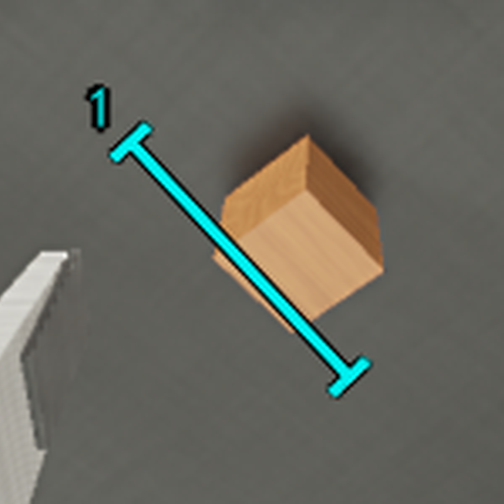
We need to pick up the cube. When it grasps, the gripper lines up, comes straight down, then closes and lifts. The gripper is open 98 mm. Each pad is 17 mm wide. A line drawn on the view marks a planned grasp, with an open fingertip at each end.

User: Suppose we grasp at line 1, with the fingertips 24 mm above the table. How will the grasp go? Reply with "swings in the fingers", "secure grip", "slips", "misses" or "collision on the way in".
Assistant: secure grip
